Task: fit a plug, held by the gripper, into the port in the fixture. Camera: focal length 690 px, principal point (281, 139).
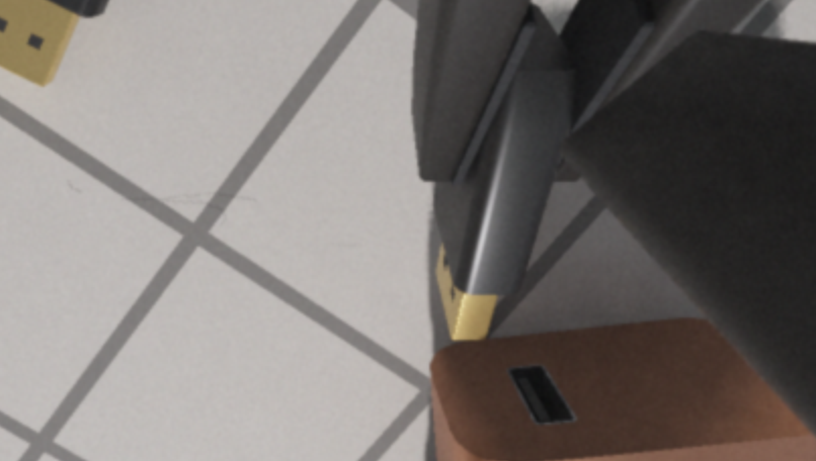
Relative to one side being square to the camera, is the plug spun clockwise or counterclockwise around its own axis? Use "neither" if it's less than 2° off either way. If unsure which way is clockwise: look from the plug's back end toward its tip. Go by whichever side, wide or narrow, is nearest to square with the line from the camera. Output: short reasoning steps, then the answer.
Across its tip, its midline runs from (443, 305) to (475, 304)
Square to the camera, that would run from (443, 300) to (475, 309)
So it's rolled about 21° counterclockwise
=> counterclockwise
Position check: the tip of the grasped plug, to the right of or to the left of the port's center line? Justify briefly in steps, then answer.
Tip at (459, 305), port at (539, 393)
Gap along the axis ≈ 14.5 mm
Pushed straight in, it lands at (465, 394)
Its miss has a component of 74.5 px left
Scale that way ≈ 7.34 px/mm
Offset = 74.5 / 7.34 = 10.1 mm
=> left
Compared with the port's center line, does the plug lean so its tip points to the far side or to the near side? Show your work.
If it were straight, the plug would be seen about 61° from end-on
It's seen about 41° from end-on
Its back end leans 61 - 41 = 20° to the near side, so its tip points to the far side
=> far side
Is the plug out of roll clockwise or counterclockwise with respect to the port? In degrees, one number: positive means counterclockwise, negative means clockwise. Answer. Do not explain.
-1
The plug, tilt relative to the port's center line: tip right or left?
left
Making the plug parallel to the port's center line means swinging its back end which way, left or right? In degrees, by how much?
left, 12°
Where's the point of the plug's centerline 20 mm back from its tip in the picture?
(484, 198)
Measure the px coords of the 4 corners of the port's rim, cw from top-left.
(507, 369), (541, 365), (575, 420), (537, 424)
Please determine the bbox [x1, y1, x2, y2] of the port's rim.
[507, 365, 575, 424]
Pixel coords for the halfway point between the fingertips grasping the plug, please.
(490, 147)
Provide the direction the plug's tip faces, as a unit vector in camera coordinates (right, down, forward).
[0.01, 0.79, 0.61]
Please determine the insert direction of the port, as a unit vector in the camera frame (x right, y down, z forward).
[0.13, 0.96, 0.26]
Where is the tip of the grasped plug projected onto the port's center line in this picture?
(536, 301)
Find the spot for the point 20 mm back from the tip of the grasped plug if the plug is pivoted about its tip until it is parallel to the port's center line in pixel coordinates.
(450, 168)
